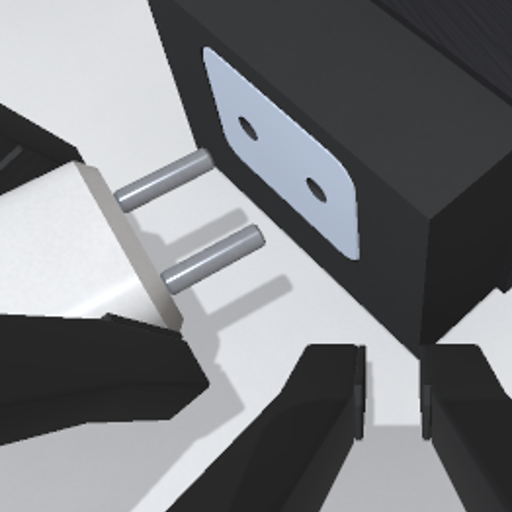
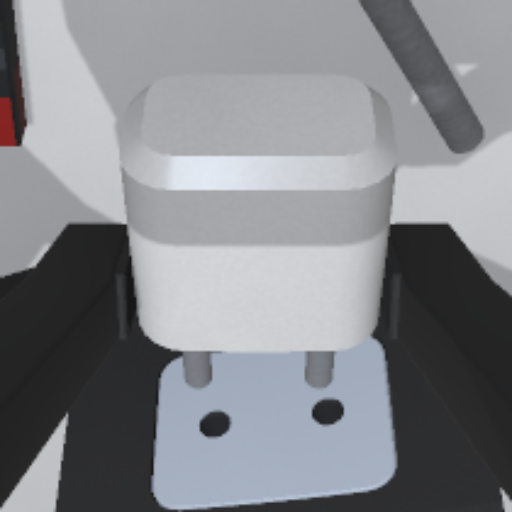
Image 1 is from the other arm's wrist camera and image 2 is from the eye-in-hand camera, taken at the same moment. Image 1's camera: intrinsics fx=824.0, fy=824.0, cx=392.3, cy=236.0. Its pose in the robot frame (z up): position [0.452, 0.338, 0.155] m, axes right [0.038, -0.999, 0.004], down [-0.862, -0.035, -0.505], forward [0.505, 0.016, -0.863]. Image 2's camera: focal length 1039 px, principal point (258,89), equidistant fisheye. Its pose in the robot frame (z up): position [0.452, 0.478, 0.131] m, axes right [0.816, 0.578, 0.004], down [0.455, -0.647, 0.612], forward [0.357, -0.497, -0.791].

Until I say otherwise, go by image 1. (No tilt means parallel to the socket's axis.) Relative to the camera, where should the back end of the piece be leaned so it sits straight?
Toward the camera
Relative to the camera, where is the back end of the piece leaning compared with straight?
Away from the camera
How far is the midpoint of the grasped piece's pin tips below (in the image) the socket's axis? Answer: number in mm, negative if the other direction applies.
+0.1
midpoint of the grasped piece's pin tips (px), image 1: (234,194)
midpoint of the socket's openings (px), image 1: (281,158)
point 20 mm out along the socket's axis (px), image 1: (192,224)
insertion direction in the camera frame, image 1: [0.72, -0.60, 0.35]
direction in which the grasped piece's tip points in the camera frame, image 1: [0.84, -0.48, 0.26]
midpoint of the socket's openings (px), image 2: (271,418)
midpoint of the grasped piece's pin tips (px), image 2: (258,380)
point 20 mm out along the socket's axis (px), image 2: (246,346)
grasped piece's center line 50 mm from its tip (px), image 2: (258,136)
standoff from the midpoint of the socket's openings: 10.8 mm
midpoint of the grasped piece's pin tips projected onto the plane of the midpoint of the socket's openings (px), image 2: (271,417)
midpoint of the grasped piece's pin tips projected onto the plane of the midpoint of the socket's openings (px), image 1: (281,159)
